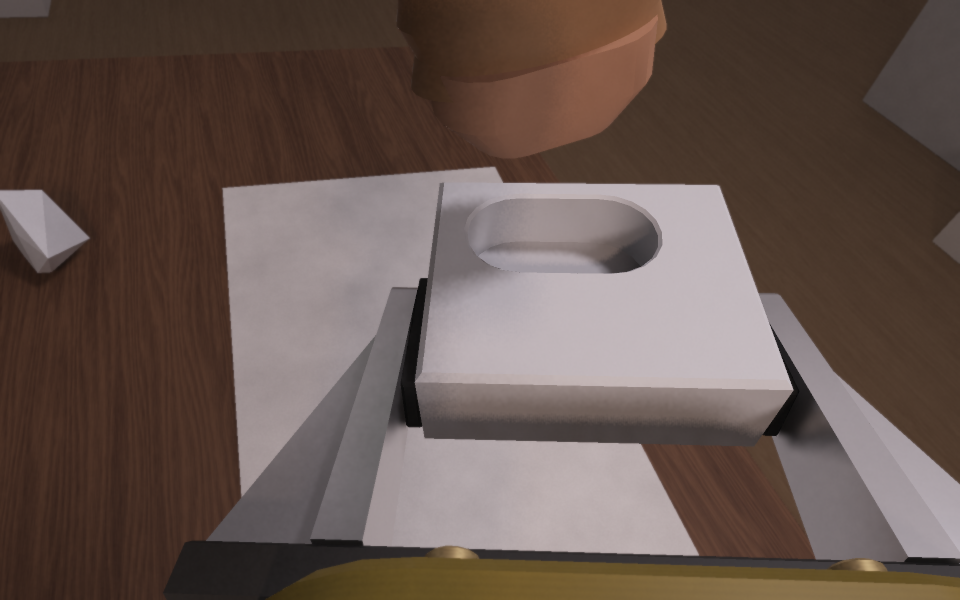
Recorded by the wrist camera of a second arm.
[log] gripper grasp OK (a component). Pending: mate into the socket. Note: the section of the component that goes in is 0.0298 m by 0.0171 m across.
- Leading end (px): (543, 123)
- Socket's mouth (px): (562, 231)
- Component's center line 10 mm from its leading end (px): (540, 56)
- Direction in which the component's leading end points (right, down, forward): [0.12, 0.63, 0.77]
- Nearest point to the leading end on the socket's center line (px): (573, 138)
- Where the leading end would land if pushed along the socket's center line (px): (536, 215)

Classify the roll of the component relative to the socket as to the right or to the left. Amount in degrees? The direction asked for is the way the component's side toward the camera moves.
20° right

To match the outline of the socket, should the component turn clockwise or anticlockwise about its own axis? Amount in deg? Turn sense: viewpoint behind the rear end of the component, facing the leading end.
20° clockwise

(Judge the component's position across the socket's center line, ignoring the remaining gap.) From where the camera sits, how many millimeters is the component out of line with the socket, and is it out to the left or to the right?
4 mm, to the left

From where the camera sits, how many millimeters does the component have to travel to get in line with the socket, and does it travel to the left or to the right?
4 mm, to the right

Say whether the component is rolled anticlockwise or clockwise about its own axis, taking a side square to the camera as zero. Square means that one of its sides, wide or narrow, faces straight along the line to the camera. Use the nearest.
Anticlockwise

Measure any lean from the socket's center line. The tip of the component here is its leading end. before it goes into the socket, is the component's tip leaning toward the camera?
no

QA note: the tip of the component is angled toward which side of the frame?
Right

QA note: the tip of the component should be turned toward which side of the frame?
Left

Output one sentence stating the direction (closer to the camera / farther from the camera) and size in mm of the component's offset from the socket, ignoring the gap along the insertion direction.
The component is 3 mm farther from the camera.

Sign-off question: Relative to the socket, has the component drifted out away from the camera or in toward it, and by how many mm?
Out away from the camera, 3 mm
